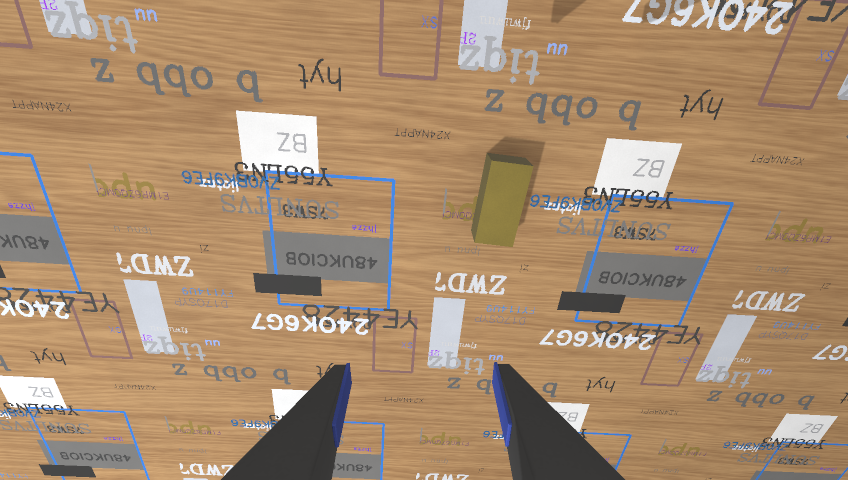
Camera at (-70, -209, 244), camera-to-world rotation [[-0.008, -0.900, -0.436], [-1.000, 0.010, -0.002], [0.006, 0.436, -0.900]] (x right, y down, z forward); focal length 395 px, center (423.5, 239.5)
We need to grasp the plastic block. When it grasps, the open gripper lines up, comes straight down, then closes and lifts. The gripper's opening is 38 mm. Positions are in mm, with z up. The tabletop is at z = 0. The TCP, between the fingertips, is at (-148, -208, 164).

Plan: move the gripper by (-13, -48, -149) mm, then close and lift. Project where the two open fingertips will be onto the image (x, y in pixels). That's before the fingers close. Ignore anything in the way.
(467, 211) and (528, 210)

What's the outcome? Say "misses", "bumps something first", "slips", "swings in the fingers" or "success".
success
